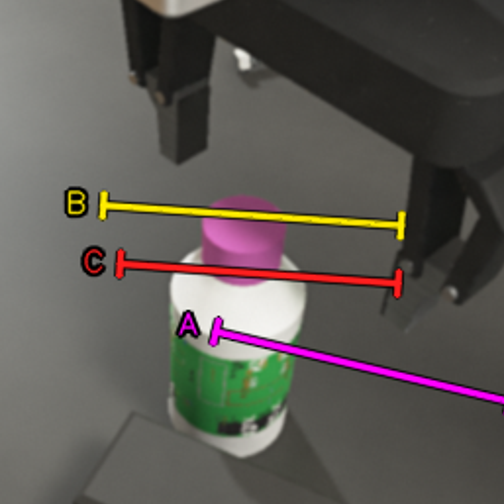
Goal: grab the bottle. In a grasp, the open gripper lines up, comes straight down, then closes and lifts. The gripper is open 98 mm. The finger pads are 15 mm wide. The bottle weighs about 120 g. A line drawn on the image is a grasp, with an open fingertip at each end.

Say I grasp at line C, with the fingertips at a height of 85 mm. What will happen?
It's held firmly, and lifts cleanly.
